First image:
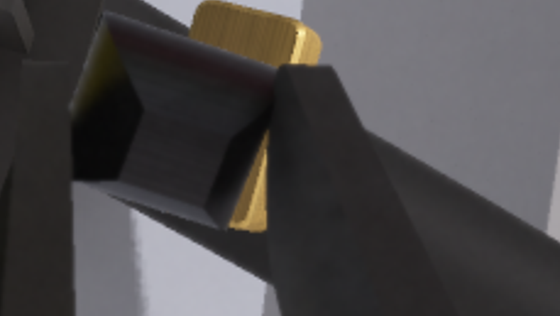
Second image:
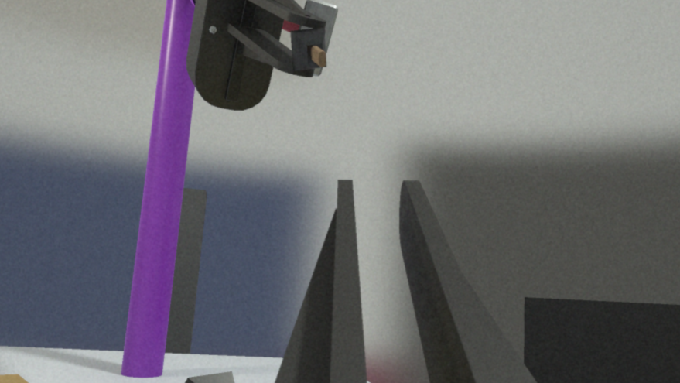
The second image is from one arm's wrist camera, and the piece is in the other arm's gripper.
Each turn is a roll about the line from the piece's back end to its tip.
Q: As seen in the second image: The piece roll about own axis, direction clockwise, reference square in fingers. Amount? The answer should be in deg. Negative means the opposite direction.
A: -18
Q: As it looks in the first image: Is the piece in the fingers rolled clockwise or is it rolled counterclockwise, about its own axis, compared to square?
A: Clockwise
